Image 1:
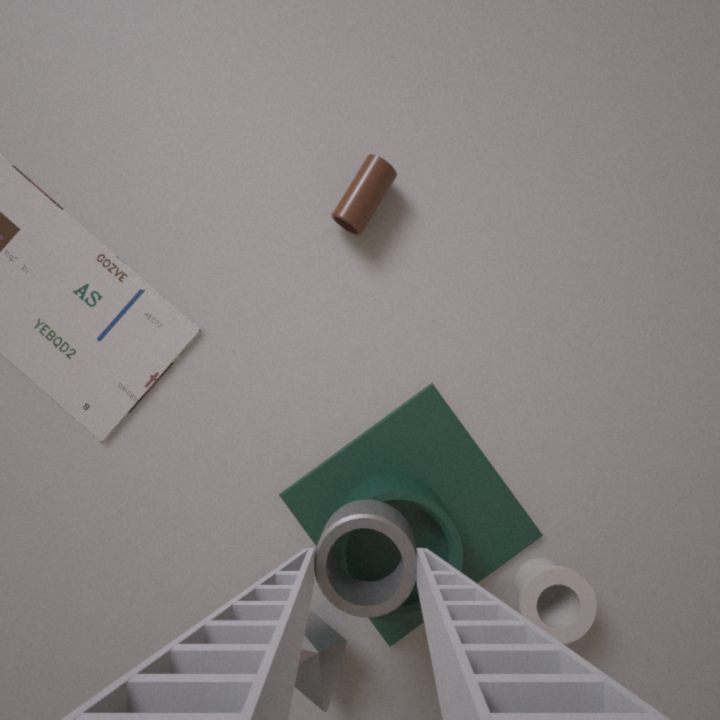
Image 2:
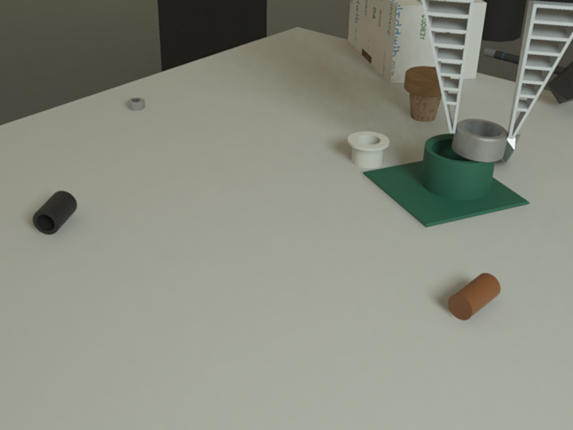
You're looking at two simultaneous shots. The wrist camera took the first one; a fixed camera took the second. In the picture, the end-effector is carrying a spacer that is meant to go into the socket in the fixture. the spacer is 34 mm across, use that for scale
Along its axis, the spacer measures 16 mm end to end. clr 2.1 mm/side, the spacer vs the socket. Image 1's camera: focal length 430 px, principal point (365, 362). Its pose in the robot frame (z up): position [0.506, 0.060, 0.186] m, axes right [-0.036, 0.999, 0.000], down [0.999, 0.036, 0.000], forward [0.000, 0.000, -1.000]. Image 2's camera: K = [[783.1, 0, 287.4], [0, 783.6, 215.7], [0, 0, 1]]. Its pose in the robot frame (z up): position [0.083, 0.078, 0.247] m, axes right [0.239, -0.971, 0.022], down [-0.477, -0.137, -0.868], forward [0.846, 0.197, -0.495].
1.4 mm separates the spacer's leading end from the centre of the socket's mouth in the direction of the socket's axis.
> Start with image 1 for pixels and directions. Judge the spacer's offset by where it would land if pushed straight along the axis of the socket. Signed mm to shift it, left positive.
-10.5 mm
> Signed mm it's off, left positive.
10.5 mm
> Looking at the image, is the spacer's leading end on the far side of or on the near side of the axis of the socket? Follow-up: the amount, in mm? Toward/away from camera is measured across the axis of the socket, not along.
Near side, 5.4 mm
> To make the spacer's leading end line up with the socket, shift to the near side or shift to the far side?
Far side
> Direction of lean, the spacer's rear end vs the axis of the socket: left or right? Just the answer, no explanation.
Left
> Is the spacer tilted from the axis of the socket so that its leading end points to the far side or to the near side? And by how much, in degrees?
0°
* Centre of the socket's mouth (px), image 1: (397, 557)
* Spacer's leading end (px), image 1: (367, 546)
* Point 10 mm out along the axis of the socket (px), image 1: (400, 570)
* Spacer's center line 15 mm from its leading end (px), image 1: (364, 566)
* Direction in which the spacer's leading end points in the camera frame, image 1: [0.07, 0.00, 1.00]
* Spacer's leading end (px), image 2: (477, 150)
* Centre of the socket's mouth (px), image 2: (460, 147)
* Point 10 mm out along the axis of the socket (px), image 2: (462, 134)
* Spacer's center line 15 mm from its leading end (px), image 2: (482, 129)
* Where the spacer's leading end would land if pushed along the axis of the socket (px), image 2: (477, 152)
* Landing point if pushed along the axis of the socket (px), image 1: (367, 544)
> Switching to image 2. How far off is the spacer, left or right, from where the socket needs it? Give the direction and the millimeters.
11.1 mm right
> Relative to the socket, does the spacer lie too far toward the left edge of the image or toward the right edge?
It lies too far toward the right edge.
